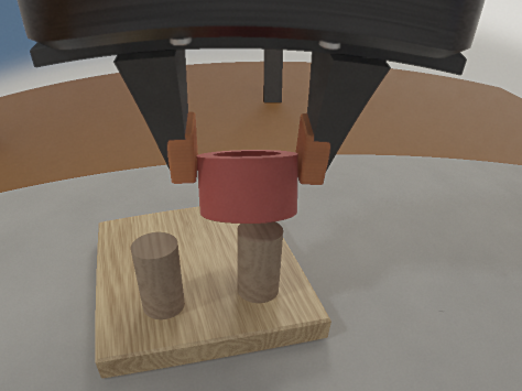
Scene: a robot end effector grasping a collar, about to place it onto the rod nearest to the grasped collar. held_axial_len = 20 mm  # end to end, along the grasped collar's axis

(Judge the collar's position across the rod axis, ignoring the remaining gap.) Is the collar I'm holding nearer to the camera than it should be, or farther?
It's farther than it should be.

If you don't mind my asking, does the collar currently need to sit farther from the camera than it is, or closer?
closer

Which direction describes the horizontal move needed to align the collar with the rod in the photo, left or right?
Right

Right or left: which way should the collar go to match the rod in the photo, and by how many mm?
Right, 4.1 mm

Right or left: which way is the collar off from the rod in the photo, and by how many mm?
Left, 4.1 mm

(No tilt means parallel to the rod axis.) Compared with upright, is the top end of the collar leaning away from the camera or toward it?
away

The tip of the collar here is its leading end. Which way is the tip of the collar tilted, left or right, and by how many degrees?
Right, 2.2 degrees

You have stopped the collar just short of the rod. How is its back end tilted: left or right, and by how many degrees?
Left, 2.2°

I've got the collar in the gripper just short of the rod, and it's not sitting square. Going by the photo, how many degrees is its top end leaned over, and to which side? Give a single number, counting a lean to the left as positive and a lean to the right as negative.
2.2°
